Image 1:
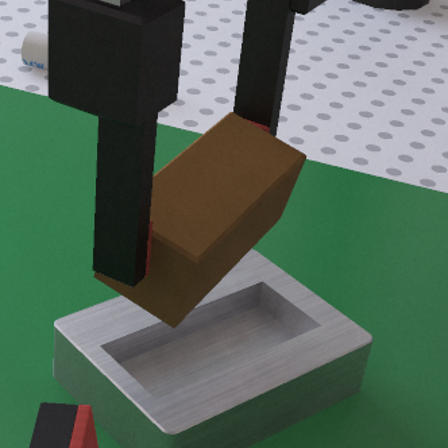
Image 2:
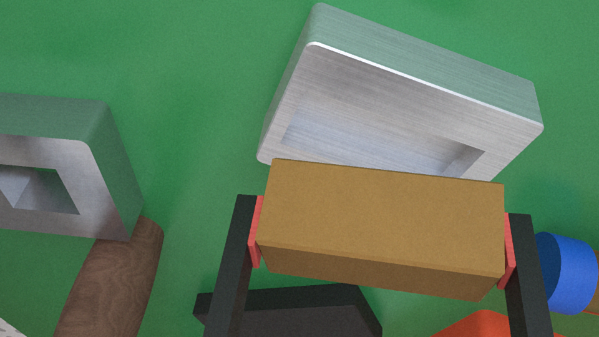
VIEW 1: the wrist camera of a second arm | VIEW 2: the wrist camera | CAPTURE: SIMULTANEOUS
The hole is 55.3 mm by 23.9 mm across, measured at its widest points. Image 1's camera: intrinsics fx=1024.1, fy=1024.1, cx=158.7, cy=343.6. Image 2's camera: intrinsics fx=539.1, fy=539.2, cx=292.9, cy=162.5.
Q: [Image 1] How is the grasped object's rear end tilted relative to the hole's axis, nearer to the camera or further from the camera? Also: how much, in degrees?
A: 9 deg nearer
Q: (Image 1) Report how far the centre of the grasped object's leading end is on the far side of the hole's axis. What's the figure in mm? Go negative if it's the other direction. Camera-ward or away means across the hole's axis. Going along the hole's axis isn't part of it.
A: 4
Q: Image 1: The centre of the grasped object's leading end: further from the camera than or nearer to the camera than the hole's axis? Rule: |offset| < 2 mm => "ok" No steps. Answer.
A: Further
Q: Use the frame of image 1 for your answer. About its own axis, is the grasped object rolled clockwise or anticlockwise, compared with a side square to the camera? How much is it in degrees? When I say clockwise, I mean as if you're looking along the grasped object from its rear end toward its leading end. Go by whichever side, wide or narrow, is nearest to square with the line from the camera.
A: 18 deg clockwise
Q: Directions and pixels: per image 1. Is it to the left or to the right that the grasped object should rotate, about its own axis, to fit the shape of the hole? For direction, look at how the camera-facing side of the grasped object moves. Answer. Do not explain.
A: Left
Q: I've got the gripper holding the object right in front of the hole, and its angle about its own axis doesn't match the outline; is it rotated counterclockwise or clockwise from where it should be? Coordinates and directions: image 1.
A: It's rotated 22° counterclockwise from where it should be.
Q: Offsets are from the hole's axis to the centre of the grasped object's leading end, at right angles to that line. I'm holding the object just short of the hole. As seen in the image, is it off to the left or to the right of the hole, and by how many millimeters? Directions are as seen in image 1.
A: To the left, 8 mm
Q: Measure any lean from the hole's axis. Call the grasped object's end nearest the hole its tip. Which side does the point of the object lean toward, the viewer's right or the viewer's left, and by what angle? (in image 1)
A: The viewer's left, 10°
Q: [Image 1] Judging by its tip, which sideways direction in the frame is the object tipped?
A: Left
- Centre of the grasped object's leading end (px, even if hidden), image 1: [191, 248]
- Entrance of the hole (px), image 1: [213, 335]
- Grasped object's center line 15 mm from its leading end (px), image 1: [207, 203]
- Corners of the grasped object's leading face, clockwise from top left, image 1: [97, 279], [208, 180], [275, 220], [172, 327]
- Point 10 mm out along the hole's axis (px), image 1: [217, 304]
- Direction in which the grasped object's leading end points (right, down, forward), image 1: [-0.23, 0.65, 0.73]
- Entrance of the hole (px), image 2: [379, 147]
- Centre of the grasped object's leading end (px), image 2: [381, 188]
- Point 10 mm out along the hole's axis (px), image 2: [379, 172]
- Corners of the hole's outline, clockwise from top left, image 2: [306, 89], [485, 151], [441, 195], [279, 143]
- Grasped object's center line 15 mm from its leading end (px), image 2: [376, 244]
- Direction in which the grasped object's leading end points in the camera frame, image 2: [0.17, -0.88, 0.45]
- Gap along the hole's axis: 23 mm
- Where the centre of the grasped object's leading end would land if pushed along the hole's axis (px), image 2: [383, 125]
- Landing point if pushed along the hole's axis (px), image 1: [183, 321]
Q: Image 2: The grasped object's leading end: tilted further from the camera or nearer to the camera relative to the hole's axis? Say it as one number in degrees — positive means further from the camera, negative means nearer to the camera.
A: -13
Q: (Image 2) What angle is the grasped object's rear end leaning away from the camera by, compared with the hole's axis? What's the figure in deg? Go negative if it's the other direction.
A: 13
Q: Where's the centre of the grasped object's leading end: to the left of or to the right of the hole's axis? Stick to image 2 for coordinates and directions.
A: Right
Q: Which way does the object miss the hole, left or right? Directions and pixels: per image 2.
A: right
